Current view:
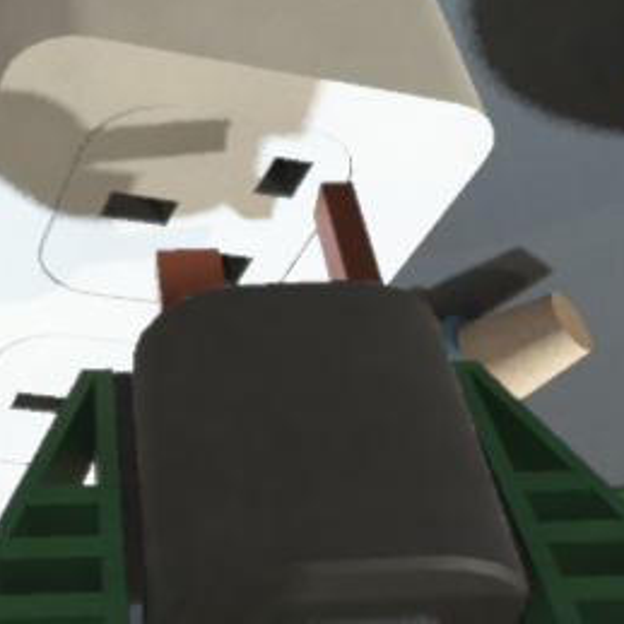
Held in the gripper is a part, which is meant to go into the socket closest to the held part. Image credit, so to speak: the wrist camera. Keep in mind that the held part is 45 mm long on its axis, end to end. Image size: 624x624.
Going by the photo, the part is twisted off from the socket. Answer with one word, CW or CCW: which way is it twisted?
CCW
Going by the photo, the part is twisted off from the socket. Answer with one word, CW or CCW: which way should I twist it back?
CW
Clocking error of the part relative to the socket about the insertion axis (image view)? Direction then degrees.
CCW 15 deg
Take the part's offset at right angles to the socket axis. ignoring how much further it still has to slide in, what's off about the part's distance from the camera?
it's too close
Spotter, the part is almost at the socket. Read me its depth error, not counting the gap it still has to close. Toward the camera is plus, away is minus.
+7 mm
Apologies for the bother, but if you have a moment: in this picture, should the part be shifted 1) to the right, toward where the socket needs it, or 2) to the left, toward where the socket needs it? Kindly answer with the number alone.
2
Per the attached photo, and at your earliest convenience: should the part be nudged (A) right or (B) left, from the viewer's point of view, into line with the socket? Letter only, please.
B
